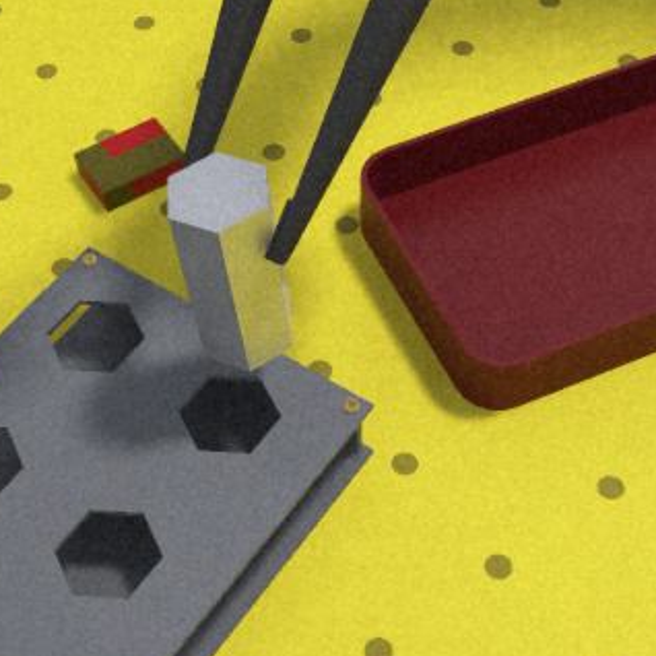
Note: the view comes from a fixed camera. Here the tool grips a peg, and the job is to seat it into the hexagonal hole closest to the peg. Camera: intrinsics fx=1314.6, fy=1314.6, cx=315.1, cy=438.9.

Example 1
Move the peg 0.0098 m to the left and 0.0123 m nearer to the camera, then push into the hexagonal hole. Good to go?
Not yet. Swing the peg's rear end 3.4° to the right and 3.1° nearer to the camera, pivoting on its tip. Twist it 21.3° anticlockwise, as seen from its rear end. Then make that move, and slide it straight in.
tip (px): (248, 331)
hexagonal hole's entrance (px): (229, 413)
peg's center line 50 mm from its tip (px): (224, 223)
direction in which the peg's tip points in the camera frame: [0.10, 0.57, 0.82]
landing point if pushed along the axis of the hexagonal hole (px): (254, 380)
